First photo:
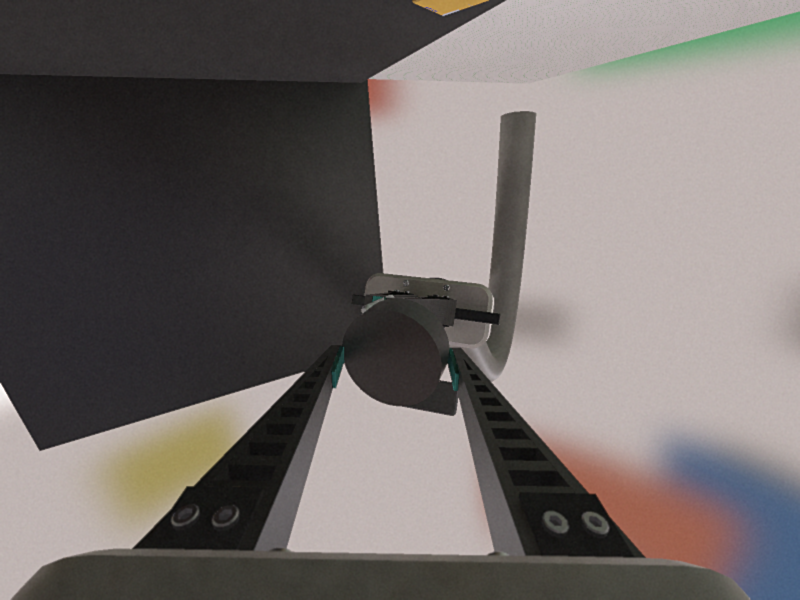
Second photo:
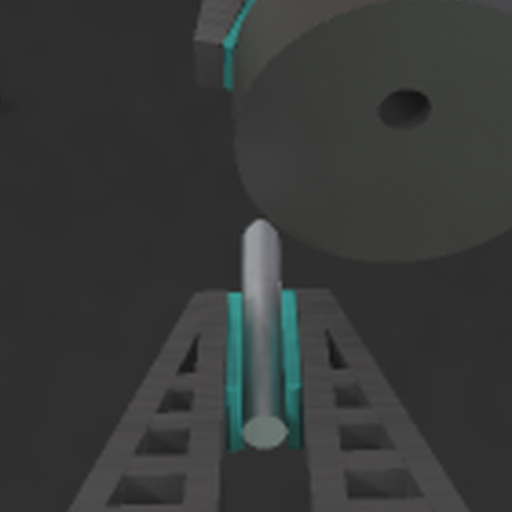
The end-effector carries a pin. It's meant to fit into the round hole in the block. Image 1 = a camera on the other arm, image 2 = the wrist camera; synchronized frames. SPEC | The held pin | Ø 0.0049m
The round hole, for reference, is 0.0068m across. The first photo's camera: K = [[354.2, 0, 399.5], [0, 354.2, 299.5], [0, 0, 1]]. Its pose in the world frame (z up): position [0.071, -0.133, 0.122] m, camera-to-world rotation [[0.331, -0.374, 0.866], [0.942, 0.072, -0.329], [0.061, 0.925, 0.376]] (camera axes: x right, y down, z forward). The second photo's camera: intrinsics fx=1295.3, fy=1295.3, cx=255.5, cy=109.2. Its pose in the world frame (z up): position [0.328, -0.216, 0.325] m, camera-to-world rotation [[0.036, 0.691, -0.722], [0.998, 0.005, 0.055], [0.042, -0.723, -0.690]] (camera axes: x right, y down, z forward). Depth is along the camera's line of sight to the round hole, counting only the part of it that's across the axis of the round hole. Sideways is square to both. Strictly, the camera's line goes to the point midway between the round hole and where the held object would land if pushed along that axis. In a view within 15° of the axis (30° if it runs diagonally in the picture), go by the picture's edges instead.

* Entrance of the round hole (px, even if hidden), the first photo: [399, 354]
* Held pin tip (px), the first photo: [363, 311]
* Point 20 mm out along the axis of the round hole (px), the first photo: [412, 337]
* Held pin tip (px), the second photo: [260, 226]
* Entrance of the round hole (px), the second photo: [404, 110]
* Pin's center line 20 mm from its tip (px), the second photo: [262, 319]
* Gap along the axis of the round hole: 1.0 mm
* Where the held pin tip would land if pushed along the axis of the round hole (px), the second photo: [260, 221]
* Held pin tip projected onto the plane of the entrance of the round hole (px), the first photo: [363, 311]
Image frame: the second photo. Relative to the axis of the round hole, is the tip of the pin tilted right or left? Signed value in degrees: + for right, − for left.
+1
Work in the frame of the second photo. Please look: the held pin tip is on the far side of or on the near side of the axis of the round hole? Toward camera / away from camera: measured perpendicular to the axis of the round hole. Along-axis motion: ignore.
Far side
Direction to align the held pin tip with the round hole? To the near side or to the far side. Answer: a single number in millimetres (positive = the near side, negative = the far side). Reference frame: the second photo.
+16.9
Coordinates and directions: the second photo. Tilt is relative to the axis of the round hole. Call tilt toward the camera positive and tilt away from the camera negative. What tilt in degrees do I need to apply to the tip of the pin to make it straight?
+9°
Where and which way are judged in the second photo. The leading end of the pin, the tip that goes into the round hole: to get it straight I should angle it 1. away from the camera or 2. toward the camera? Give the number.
2
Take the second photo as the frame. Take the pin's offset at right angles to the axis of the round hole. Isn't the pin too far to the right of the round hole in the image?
No
